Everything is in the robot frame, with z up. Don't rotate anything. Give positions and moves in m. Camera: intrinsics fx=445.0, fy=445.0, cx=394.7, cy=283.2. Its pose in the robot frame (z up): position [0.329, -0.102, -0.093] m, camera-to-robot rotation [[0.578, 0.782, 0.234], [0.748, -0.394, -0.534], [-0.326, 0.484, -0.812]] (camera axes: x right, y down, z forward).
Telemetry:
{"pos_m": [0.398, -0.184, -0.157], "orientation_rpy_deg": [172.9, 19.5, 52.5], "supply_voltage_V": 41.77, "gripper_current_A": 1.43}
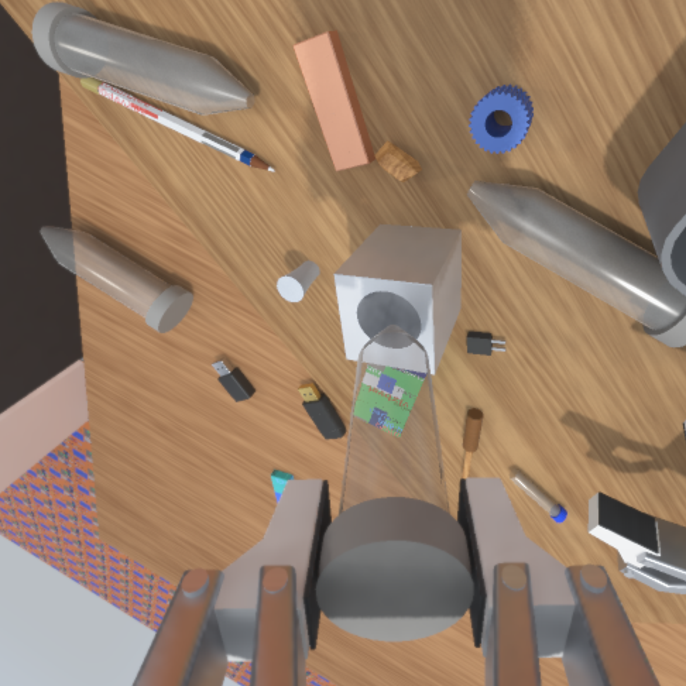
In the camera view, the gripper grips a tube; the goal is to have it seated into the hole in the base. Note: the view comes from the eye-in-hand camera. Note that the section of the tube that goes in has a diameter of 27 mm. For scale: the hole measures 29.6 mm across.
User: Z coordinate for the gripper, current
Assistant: -0.157
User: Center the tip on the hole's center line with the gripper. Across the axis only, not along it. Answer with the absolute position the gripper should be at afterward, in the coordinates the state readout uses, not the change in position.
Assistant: [0.394, -0.185, -0.157]
